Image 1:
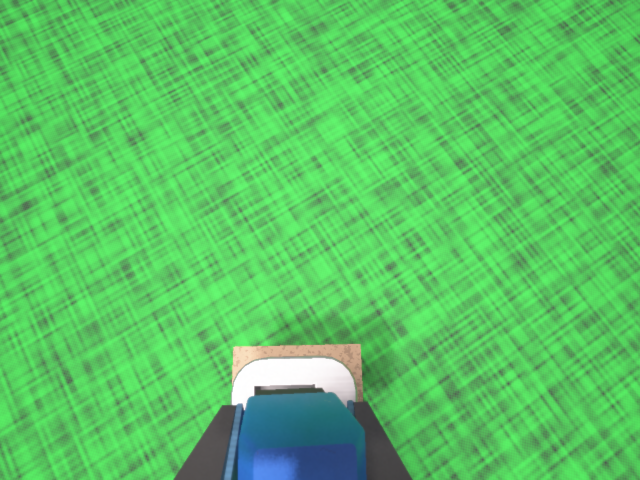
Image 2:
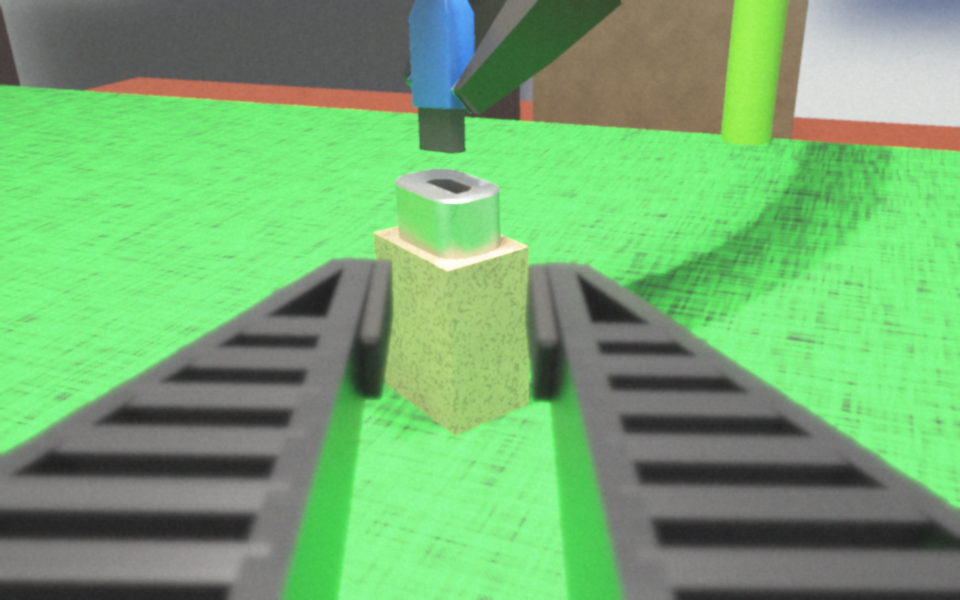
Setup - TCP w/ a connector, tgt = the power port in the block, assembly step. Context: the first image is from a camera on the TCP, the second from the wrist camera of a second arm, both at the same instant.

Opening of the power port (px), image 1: (284, 399)
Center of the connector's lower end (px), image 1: (289, 403)
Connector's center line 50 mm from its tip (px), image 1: (303, 462)
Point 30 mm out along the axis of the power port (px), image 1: (276, 412)
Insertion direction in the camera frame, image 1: [-0.01, 0.26, 0.96]
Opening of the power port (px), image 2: (450, 185)
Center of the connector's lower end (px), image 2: (444, 151)
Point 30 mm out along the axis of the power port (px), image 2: (446, 107)
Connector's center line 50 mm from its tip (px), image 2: (440, 13)
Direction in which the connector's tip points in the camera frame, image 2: [0.01, 0.96, 0.27]
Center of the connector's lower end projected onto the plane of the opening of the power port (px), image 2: (446, 184)
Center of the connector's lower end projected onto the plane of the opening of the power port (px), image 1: (291, 398)
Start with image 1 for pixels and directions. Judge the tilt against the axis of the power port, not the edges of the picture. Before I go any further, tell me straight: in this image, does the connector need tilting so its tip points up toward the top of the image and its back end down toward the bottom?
No
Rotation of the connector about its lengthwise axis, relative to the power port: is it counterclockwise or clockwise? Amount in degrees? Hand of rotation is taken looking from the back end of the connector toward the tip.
0°
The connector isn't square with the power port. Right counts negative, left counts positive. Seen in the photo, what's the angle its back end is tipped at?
-7°
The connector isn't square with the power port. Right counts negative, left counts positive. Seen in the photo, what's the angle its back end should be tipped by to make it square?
7°
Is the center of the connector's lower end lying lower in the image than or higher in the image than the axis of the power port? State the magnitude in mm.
0 mm
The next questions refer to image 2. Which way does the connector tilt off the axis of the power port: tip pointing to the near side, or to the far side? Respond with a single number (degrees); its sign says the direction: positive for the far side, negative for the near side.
-9
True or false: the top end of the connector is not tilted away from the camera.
False
